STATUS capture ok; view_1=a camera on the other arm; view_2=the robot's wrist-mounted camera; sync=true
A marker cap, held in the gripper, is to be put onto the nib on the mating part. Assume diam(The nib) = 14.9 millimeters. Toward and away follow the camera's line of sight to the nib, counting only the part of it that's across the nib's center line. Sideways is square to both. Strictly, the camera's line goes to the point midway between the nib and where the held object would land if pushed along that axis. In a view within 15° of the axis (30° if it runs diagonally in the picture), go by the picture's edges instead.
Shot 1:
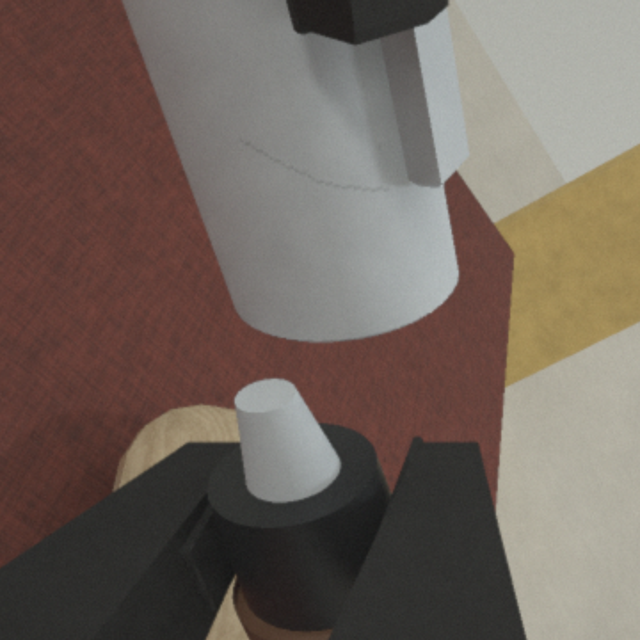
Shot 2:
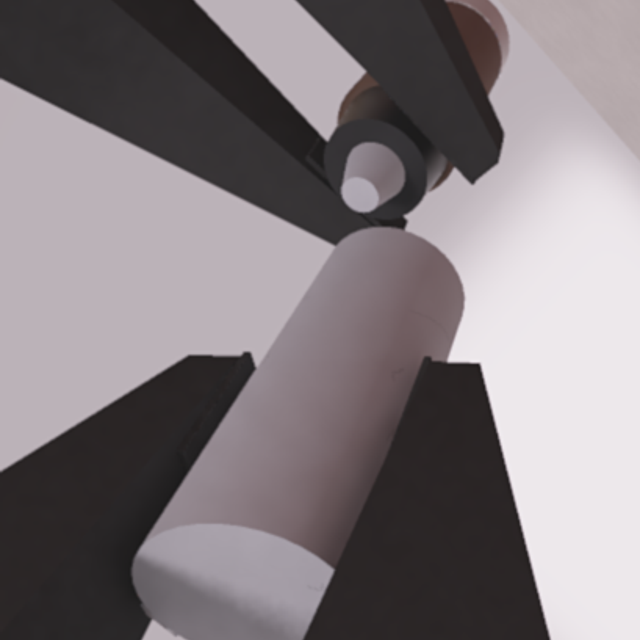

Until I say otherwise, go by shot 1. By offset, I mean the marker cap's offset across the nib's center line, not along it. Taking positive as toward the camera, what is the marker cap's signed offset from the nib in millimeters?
-8.3 mm
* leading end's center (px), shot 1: [349, 285]
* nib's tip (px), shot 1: [265, 395]
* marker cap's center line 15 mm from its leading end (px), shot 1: [298, 95]
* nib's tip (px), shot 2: [360, 195]
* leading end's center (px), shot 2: [396, 290]
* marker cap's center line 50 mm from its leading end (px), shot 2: [251, 593]
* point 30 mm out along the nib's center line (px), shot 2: [274, 323]
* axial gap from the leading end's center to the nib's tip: 0.32 cm
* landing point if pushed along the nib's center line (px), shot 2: [402, 278]
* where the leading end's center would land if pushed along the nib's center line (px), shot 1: [358, 319]
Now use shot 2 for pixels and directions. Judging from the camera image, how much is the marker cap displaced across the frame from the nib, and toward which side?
9.3 mm toward the right
